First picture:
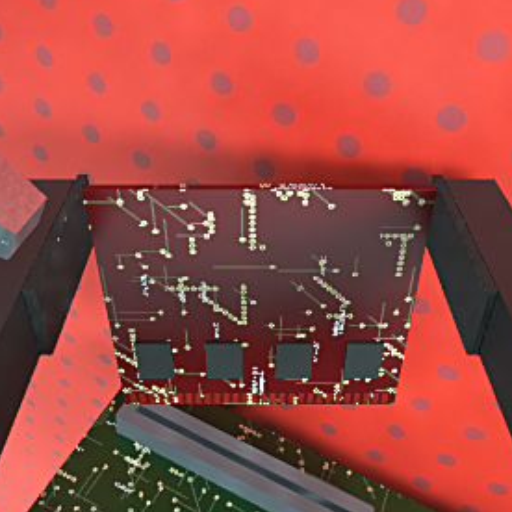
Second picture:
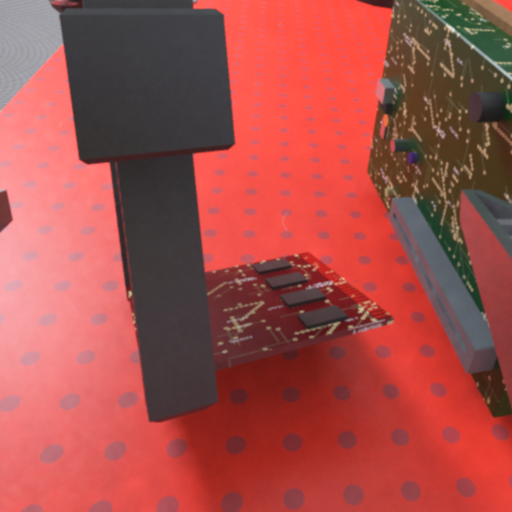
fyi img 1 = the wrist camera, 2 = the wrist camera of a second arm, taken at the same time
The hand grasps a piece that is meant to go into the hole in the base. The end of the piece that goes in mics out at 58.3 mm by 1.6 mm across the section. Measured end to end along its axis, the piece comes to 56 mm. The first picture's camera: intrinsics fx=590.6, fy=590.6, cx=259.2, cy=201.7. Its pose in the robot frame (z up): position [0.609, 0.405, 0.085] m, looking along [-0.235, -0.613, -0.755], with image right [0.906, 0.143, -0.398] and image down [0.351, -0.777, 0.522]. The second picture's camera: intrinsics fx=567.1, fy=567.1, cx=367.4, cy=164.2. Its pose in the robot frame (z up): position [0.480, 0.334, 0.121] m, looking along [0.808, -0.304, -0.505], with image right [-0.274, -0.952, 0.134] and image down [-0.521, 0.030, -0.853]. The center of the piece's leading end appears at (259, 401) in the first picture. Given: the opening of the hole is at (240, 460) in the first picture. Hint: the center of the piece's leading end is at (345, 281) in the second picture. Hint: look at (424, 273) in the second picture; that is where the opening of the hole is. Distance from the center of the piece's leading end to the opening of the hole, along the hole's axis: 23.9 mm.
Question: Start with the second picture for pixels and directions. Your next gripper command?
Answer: Swing the piece's rear end 7° up in the image and 6° away from the camera, pivoting on its leading end. Turn it 23° clockwise, as seen from its rear end. Shift the piece 1.3 mm toward the camera. Then slide it straight in.
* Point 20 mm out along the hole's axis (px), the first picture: (252, 414)
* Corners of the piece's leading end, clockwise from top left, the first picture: (130, 398), (388, 398), (389, 404), (129, 404)
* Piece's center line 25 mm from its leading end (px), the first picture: (259, 320)
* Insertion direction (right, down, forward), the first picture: [-0.14, 0.78, 0.61]
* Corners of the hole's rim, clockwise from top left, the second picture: (394, 213), (465, 347), (463, 352), (393, 217)
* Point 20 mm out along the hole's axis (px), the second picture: (359, 279)
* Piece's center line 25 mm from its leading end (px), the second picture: (258, 300)
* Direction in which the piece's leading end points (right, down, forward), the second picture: [0.90, -0.12, 0.42]
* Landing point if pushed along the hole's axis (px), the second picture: (422, 274)
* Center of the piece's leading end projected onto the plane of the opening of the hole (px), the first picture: (245, 457)

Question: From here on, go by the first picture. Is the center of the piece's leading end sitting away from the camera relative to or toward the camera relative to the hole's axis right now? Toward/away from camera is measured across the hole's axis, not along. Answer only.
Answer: Away

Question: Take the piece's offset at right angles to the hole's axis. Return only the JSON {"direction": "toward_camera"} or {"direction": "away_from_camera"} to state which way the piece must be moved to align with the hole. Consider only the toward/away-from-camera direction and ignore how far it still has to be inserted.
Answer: {"direction": "toward_camera"}
